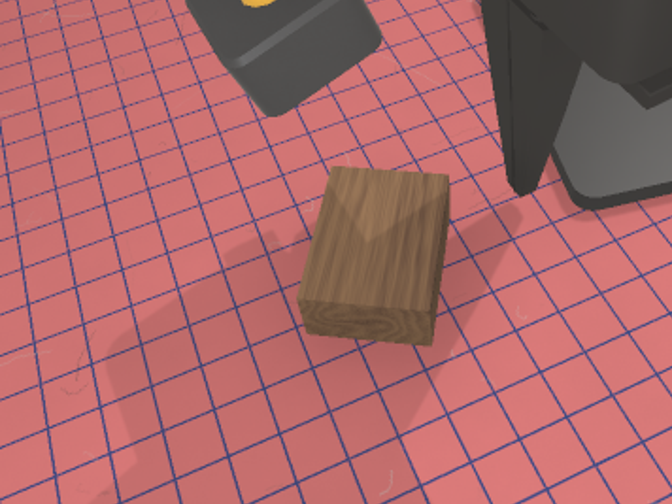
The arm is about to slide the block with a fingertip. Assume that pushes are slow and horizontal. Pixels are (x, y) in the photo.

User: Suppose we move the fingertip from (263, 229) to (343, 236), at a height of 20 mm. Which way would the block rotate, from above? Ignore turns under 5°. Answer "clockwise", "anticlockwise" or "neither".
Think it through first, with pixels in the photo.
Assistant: In the photo, it goes mostly right.
The center of mass is at (379, 252). Projected to the push's height, it's at (377, 239).
The push's line passes through the center of mass.
Pushing right, through the center of mass, slides it with almost no turn.
Answer: neither
